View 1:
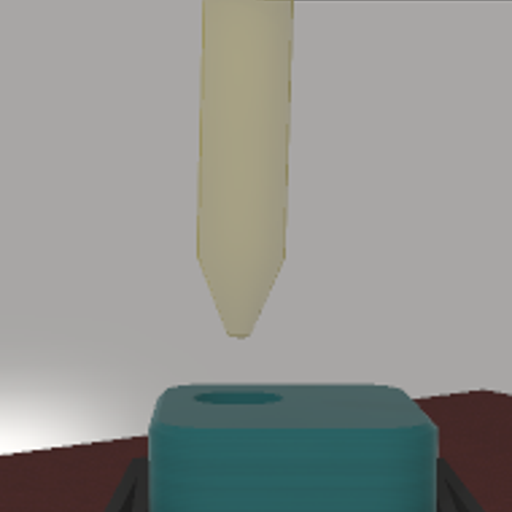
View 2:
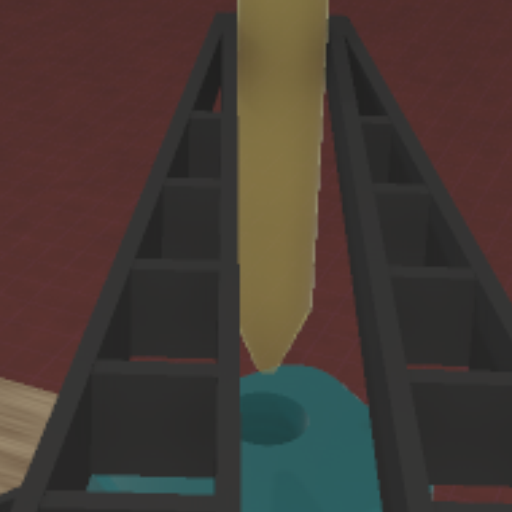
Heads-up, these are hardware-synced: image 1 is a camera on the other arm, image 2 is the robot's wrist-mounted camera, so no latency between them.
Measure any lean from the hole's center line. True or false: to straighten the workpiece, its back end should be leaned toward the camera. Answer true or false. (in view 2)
false

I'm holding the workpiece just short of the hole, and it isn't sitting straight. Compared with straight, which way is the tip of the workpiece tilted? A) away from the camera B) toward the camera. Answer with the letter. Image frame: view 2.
A
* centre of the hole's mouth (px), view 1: (238, 397)
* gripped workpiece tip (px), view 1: (238, 336)
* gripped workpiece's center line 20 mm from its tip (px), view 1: (243, 172)
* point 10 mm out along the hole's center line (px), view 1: (238, 317)
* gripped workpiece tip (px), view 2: (266, 367)
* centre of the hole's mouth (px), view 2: (264, 418)
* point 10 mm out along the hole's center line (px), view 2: (267, 350)
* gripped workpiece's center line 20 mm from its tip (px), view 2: (272, 230)
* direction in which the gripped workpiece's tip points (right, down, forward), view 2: [-0.03, 0.95, 0.31]
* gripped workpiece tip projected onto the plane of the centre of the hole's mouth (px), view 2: (264, 418)
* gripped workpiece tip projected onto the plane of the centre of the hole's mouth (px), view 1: (238, 398)
